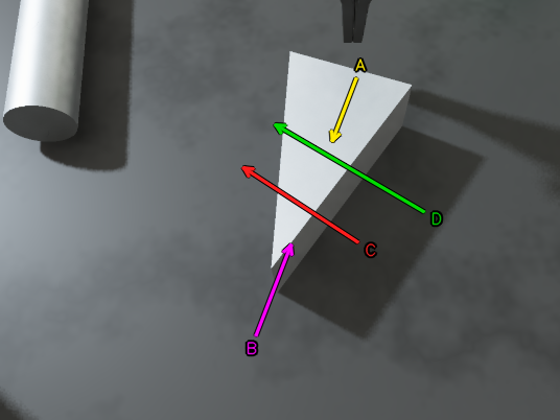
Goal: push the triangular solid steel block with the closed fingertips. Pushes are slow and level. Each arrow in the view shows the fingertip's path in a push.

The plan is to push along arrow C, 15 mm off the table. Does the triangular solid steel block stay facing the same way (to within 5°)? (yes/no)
no
